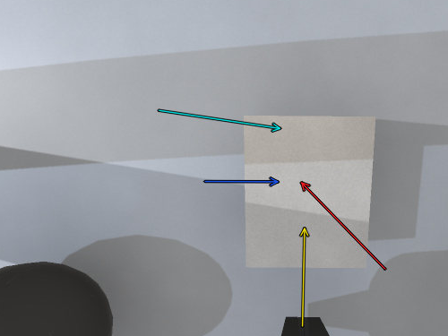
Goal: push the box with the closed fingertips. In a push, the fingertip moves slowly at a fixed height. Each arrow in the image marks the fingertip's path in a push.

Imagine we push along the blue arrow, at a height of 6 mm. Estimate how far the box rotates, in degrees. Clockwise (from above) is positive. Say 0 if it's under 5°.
0
